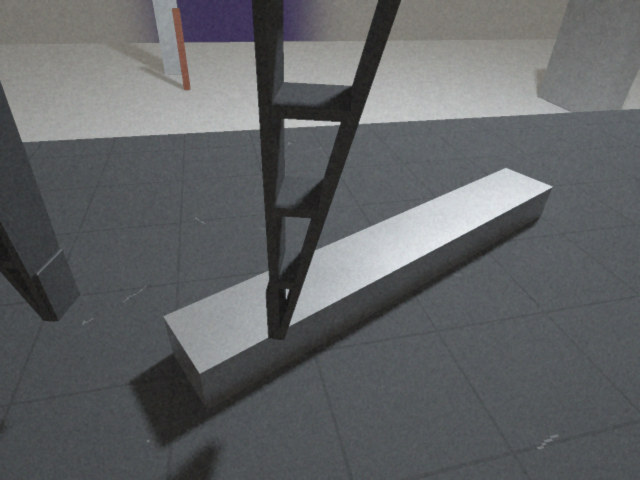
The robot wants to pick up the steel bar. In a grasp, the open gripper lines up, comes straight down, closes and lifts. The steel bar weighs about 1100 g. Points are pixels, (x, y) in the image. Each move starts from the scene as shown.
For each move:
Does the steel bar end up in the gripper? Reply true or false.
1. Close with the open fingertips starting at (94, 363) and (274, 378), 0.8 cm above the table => false
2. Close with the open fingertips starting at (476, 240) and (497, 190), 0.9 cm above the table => false
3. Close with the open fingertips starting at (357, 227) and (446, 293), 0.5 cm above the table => true
